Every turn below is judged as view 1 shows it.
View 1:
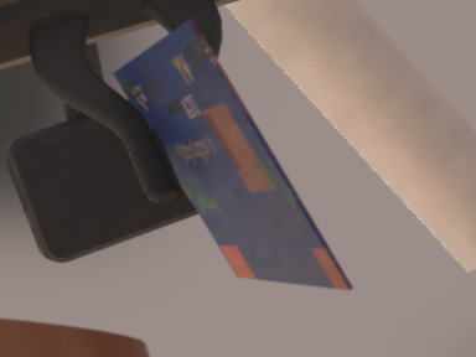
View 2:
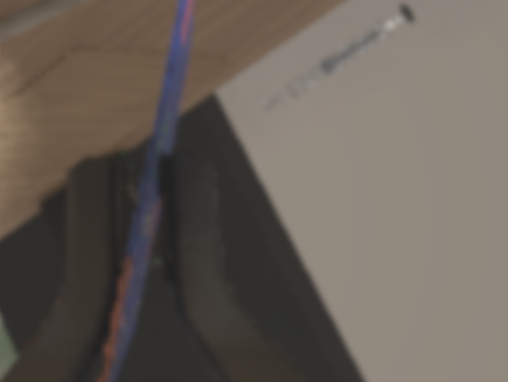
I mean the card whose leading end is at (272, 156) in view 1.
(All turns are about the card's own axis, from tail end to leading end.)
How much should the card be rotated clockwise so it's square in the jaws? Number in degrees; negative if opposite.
14
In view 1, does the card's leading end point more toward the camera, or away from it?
toward
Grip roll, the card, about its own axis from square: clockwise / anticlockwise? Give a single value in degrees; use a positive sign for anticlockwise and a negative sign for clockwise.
14
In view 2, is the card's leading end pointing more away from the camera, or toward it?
away
